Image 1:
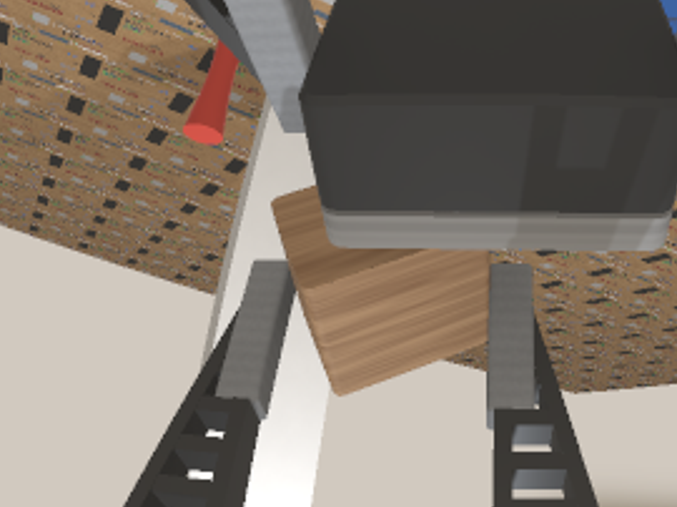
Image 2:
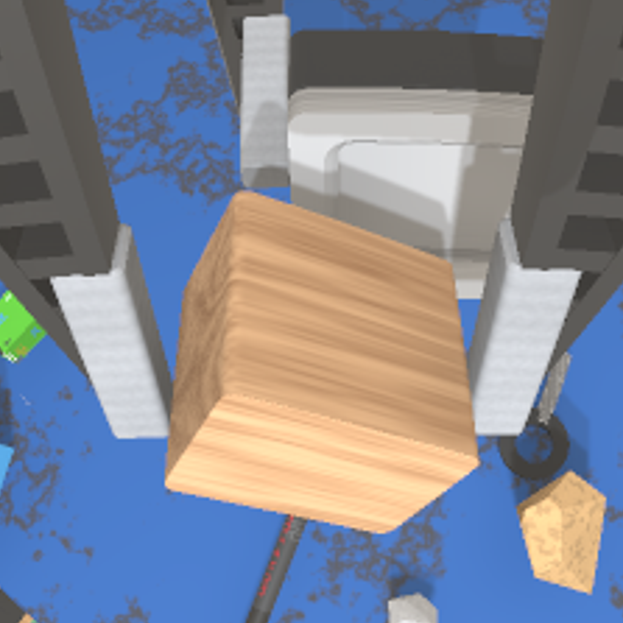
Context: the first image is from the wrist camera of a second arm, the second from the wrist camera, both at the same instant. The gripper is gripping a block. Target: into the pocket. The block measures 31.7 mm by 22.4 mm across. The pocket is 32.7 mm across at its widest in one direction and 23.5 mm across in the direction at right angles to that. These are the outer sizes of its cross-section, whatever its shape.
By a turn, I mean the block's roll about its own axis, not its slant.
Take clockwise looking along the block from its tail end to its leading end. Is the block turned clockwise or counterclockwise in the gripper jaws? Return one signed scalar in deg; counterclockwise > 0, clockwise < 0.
-26

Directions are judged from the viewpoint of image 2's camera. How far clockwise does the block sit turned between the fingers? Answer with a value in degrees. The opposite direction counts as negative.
+26
